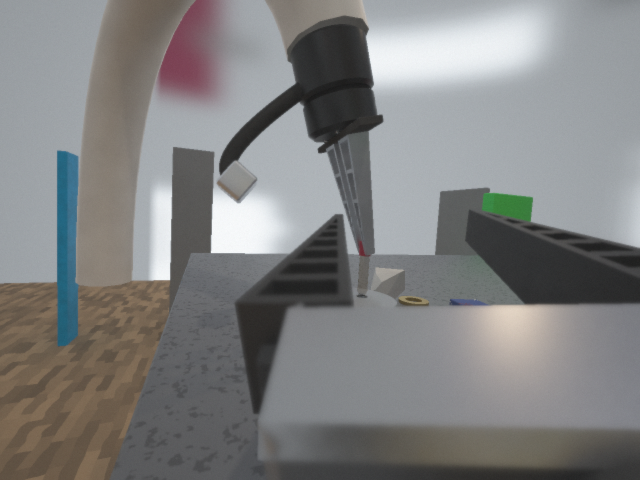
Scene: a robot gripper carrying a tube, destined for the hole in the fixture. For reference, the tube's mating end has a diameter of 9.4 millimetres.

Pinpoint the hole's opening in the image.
(362,296)
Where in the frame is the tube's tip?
(362,294)
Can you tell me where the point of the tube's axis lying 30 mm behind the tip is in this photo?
(364,264)
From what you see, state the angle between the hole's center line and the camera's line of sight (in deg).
75°
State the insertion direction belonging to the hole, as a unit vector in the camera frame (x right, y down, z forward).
[-0.06, 1.00, 0.07]
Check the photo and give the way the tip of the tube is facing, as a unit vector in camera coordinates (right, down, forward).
[-0.06, 1.00, 0.07]
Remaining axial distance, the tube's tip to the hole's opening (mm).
0.2 mm
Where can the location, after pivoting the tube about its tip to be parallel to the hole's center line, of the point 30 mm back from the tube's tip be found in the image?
(364,264)
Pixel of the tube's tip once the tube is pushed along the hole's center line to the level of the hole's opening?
(362,295)
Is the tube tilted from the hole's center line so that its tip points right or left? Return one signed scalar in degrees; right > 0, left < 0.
0
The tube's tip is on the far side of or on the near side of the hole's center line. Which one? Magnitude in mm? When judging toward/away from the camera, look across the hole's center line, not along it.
Can't tell exactly from this view: probably between 4.0 mm to the near side and 12.0 mm to the far side. I'd look again from closer, or from another side.
